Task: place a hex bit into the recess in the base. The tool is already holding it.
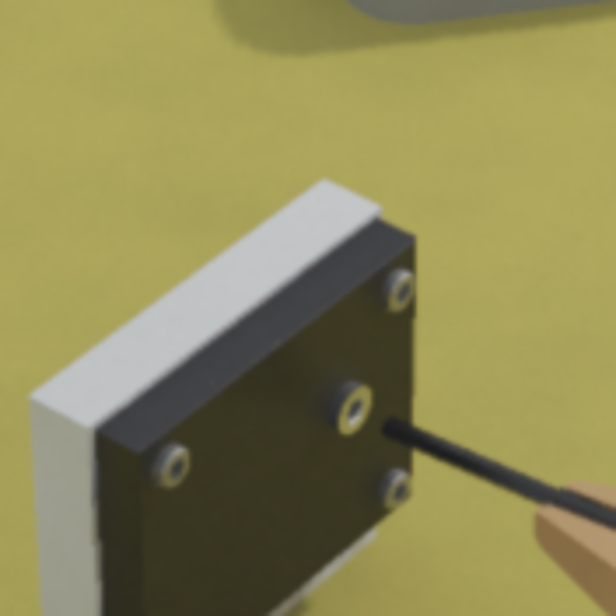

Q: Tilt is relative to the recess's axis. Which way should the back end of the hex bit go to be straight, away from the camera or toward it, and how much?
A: Away from the camera, 6 degrees.
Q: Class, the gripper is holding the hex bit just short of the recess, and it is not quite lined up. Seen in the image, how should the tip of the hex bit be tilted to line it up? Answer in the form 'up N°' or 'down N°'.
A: up 3°
